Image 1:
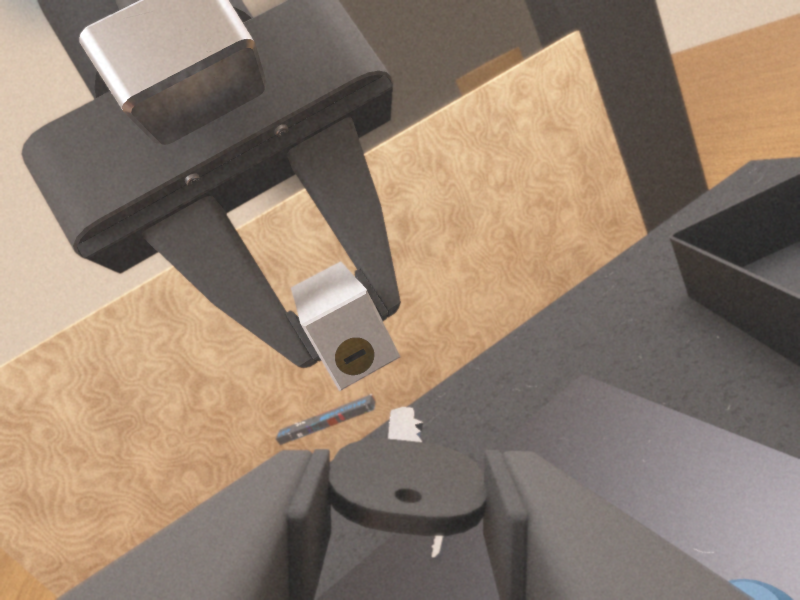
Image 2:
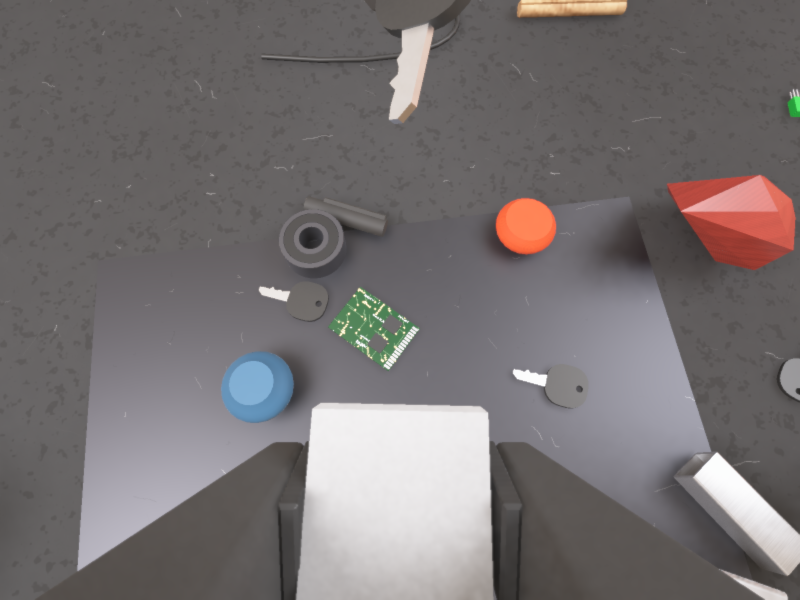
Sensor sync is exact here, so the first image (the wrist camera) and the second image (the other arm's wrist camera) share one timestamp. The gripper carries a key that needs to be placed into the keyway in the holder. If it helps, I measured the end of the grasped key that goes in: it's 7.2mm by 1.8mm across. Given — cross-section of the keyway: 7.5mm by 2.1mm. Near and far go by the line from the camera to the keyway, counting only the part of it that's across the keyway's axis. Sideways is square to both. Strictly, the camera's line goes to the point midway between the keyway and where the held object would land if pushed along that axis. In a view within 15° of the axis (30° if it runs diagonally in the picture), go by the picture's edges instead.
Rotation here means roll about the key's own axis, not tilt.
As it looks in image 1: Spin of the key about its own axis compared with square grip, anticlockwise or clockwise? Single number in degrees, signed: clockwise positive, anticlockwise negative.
6
